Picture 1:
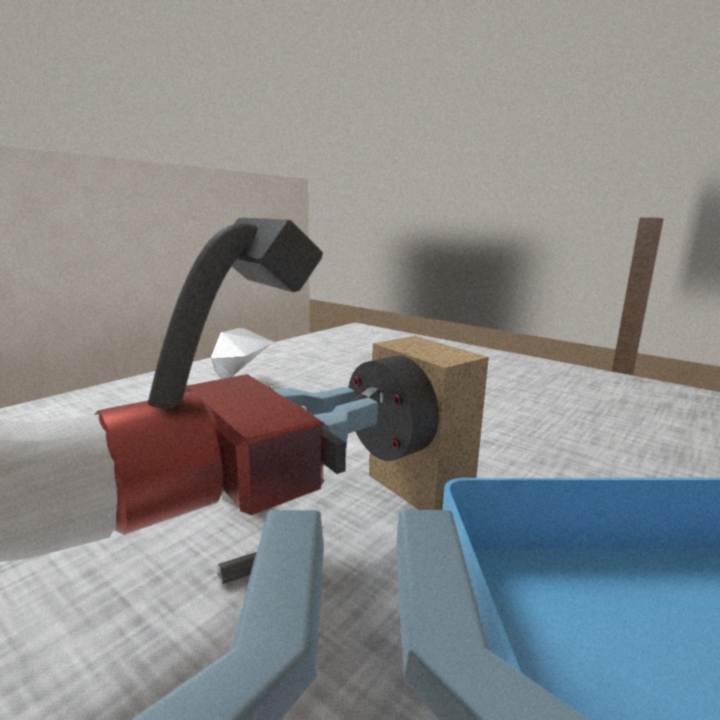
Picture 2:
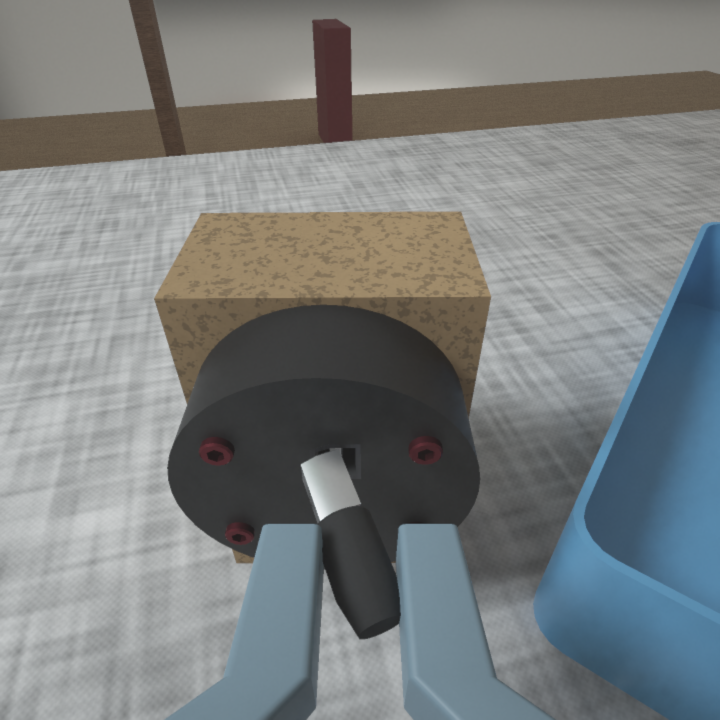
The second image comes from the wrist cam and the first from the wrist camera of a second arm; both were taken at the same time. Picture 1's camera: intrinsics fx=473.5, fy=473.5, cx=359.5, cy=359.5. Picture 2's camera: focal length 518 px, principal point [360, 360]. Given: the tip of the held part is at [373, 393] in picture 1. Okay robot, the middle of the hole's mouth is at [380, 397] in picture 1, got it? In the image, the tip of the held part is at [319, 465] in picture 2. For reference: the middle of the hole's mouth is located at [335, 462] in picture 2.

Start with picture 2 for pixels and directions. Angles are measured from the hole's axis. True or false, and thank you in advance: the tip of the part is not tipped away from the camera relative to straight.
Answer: True
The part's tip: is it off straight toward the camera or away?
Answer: Toward, by 7.0°.
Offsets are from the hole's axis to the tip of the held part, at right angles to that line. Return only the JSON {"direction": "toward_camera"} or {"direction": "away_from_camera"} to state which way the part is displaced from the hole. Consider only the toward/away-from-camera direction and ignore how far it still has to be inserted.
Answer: {"direction": "toward_camera"}
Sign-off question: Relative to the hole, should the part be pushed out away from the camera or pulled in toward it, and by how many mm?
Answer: Out away from the camera, 2.6 mm
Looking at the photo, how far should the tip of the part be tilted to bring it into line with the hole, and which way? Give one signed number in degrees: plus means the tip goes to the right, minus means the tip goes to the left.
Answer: 21.7°
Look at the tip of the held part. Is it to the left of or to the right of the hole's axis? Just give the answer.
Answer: Left
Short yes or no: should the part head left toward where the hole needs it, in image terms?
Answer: No
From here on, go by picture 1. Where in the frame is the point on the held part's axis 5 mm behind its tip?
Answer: [369, 396]
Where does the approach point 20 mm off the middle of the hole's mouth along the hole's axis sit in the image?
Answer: [354, 404]
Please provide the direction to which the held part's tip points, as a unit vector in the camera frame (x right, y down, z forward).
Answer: [0.52, -0.37, 0.77]
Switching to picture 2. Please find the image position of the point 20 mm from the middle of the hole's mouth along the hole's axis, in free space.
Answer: [331, 557]
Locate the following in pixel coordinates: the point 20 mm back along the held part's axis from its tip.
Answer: [357, 565]
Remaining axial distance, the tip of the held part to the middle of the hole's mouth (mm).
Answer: 3.0 mm
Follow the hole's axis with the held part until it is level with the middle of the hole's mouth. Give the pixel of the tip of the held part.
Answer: [320, 452]
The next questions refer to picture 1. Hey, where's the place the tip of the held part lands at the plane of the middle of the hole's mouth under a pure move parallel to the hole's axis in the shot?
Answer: [377, 392]
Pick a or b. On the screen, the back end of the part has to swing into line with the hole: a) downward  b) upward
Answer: b
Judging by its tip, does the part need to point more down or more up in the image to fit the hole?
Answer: down
